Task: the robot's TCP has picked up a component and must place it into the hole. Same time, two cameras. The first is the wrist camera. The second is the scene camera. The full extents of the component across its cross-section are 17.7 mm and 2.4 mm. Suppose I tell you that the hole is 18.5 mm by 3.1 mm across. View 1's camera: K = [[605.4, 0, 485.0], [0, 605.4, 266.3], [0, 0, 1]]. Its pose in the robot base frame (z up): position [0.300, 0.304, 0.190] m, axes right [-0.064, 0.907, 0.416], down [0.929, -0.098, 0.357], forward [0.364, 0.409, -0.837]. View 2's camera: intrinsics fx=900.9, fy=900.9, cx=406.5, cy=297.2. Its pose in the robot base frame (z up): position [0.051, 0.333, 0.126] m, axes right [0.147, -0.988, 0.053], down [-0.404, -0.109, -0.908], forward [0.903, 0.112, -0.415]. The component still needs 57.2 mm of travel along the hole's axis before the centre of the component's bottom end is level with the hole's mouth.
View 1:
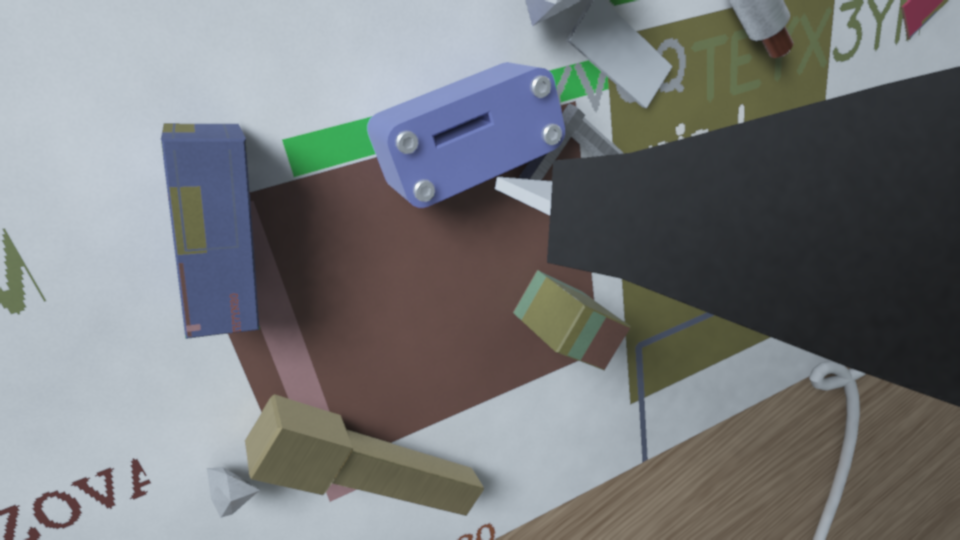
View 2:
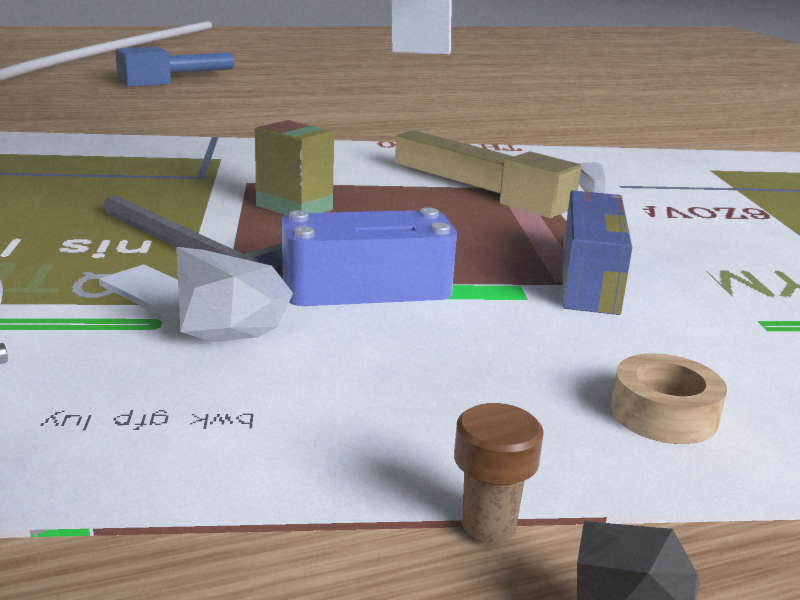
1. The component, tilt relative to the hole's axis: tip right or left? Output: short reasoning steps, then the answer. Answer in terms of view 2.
Tip at x=421, y=52
10 mm back along its center line: x=421, y=18
If it were straight, that would be at x=423, y=18
The difference has a component of 2.0 px left
At about 3.33 px/mm, that's 2.0 / 3.33 = 0.6 mm
Its rear end leans asin(0.6 / 10) = 3° that way, so its tip points right
Final answer: Right
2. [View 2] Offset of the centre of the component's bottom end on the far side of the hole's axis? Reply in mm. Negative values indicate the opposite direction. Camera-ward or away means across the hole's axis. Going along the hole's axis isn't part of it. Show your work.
View 2: tip at x=421, y=52, hole at x=385, y=229
View 1: tip at x=531, y=185, hole at x=463, y=129
Let g be the gap along the axis, d the offset away from view 2's camera, and s the offset to the right in view 2
s ≈ 8.3 mm
In view 2 it looks 54.0 mm out along the axis: 0.94 g + 0.35 d - 0.01 s = 54.0
In view 1 it looks 5.0 mm across the axis (down is positive): 0.87 d + 0.49 s = 5.0
Solving: g = 57.1 mm, d = 1.1 mm
Final answer: 1.1
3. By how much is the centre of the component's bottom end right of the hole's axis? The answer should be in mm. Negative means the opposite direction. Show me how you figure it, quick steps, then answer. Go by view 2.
Tip at x=421, y=52, hole at x=385, y=229
Gap along the axis ≈ 57.2 mm
Pushed straight in, it lands at x=411, y=229
Its miss has a component of 25.1 px right
Scale that way ≈ 3.03 px/mm
Offset = 25.1 / 3.03 = 8.3 mm
Final answer: 8.3
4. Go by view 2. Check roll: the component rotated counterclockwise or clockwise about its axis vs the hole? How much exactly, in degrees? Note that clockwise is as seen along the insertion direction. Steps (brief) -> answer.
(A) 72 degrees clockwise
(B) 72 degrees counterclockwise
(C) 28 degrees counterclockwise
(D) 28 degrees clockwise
Across its tip, its midline runs from x=393, y=51 to x=449, y=53
Matched to the hole, that would run from x=392, y=54 to x=449, y=51
So it's rolled about 28° clockwise
Final answer: D
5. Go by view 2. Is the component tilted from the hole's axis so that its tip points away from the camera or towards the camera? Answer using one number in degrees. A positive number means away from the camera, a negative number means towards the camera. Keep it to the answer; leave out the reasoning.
0
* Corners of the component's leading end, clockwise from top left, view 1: x=496, y=177, x=566, y=182, x=564, y=193, x=495, y=188
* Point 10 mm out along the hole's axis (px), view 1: x=477, y=135
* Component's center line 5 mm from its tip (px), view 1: x=544, y=191
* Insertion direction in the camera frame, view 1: [-0.42, -0.36, 0.84]
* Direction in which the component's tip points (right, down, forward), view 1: [-0.47, -0.34, 0.82]
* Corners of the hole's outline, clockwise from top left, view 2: x=357, y=228, x=412, y=226, x=414, y=230, x=359, y=231
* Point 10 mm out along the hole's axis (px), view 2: x=387, y=200
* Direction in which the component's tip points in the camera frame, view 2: [0.01, 0.91, 0.42]
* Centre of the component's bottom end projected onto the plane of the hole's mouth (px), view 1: x=437, y=137
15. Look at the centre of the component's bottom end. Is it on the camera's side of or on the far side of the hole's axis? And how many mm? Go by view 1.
Camera's side, 6.5 mm
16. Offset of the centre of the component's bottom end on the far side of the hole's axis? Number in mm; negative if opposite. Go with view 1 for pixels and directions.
-6.5
